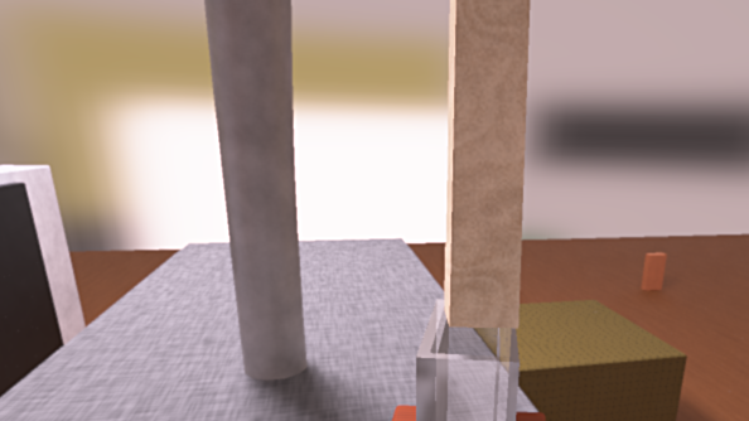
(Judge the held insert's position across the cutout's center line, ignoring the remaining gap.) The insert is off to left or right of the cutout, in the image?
Right
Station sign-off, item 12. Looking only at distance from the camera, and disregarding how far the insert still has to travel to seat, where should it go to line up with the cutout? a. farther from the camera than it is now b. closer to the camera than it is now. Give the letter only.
a
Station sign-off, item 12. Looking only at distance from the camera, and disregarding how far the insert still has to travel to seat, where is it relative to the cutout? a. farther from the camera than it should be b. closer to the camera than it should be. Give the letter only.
b
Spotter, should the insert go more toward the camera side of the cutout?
No
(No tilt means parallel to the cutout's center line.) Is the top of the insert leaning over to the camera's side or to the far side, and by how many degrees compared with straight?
To the far side, 12 degrees.
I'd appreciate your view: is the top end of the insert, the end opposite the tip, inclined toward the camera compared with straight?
No
